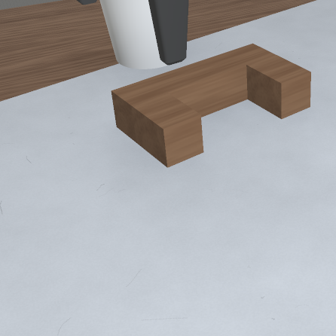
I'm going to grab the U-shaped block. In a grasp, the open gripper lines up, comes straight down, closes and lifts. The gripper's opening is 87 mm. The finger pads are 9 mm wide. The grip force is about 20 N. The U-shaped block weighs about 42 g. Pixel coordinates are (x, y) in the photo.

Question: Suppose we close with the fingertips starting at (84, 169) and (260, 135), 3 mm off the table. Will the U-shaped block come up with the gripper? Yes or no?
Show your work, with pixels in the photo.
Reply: Way in: clear.
The fingers overlap it by 18 mm from their tips.
Width at the pads: 23 mm
Once gripped, the pads press on it about 10° from head-on.
Weight: about 42 g
Center of mass: (209, 95), 45 mm horizontally from the middle of where it's gripped
The pads can hold that.
Answer: Yes
